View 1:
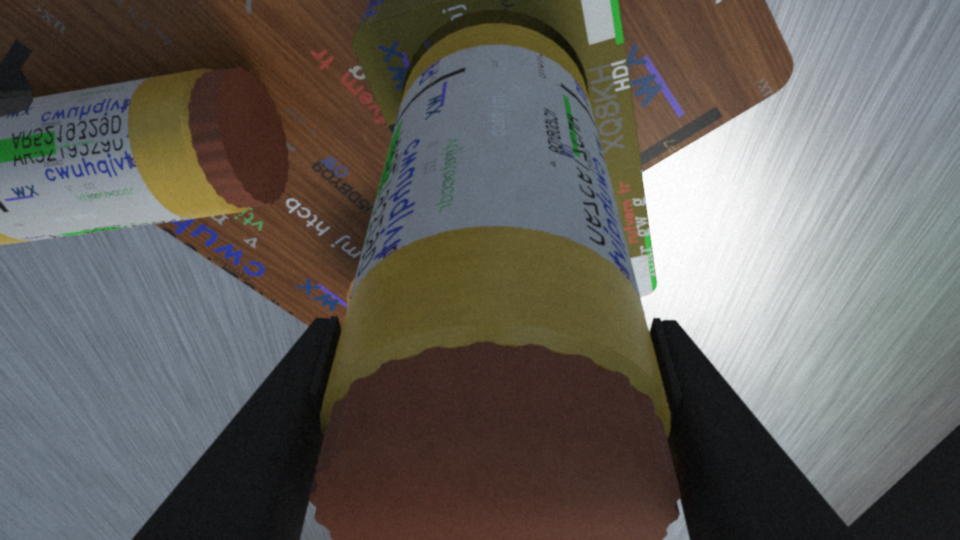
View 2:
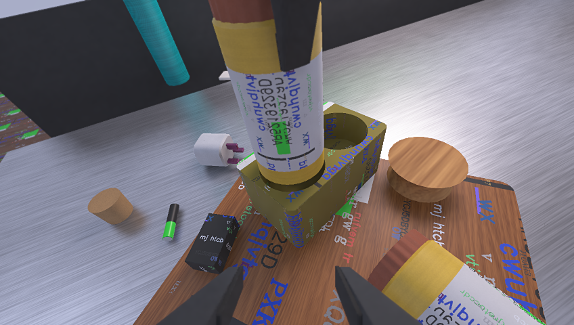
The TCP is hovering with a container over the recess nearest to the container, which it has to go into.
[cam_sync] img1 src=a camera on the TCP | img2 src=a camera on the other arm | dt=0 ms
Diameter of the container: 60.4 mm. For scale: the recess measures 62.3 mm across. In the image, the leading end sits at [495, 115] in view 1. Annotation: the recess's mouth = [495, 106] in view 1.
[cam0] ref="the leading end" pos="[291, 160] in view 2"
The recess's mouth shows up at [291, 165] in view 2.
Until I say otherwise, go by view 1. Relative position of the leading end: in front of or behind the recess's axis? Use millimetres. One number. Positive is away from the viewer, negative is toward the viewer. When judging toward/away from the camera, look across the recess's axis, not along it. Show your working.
View 1: leading end at [495, 115], recess at [495, 106]
View 2: leading end at [291, 160], recess at [291, 165]
Let g be the gap along the axis, d the offset away from view 1's camera, and s the offset to the right in view 1
s ≈ 0.0 mm
In view 1 it looks 3.0 mm out along the axis: 0.45 g + 0.89 d = 3.0
In view 2 it looks 4.6 mm out along the axis: 0.69 g + 0.26 d + 0.67 s = 4.6
Solving: g = 6.7 mm, d = 0.0 mm
=> 0.0
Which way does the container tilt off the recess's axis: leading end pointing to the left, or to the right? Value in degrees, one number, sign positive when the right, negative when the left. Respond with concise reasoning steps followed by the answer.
Leading end at [495, 115]
50 mm back along its center line: [494, 206]
If it were straight, that would be at [494, 206]
The difference has a component of 0.0 px to the left
At about 3.8 px/mm, that's 0.0 / 3.8 = 0.0 mm
Its back end leans asin(0.0 / 50) = 0° that way
=> 0
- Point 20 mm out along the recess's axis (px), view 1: [494, 136]
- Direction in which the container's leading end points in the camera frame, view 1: [0.02, -0.68, 0.74]
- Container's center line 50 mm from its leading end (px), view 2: [283, 114]
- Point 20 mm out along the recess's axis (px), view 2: [289, 149]
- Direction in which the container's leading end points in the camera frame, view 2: [0.12, 0.69, 0.72]
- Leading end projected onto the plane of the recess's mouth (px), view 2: [291, 165]
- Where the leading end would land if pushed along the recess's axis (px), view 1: [495, 106]
